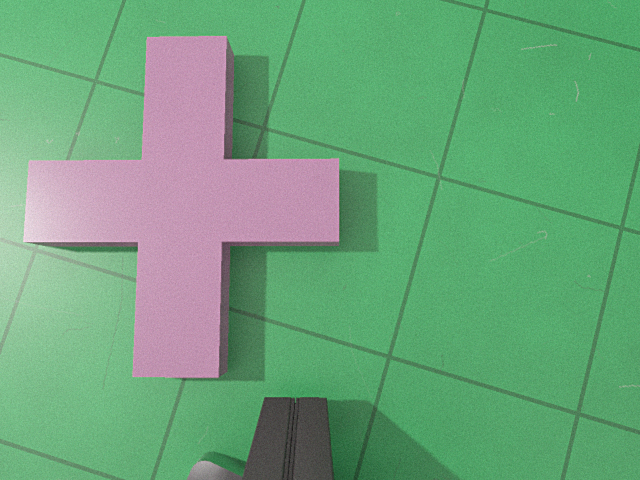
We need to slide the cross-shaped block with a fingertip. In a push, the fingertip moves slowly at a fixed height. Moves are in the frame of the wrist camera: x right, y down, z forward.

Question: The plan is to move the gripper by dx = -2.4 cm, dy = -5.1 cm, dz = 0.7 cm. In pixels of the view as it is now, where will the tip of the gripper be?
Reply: [209, 225]

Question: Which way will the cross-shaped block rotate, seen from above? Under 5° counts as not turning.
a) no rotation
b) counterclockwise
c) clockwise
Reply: a

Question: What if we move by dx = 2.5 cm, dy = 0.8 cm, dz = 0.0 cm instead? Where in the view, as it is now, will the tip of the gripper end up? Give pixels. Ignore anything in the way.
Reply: [393, 451]

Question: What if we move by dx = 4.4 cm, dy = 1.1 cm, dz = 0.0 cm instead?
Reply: [467, 462]
